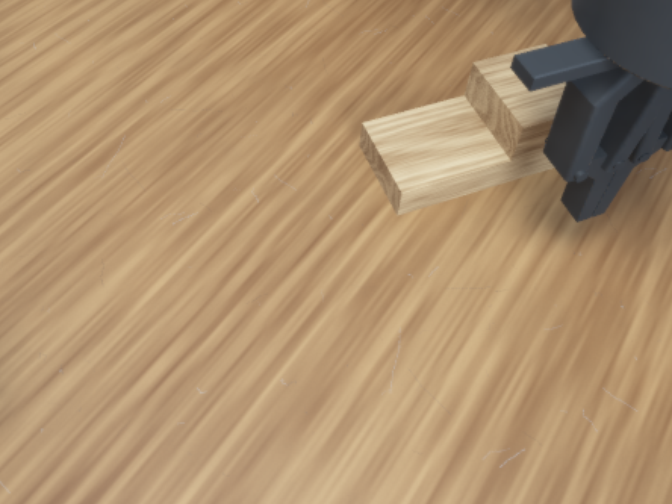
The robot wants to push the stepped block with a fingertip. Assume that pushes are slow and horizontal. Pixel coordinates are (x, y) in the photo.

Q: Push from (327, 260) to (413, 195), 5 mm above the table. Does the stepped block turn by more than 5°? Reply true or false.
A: false
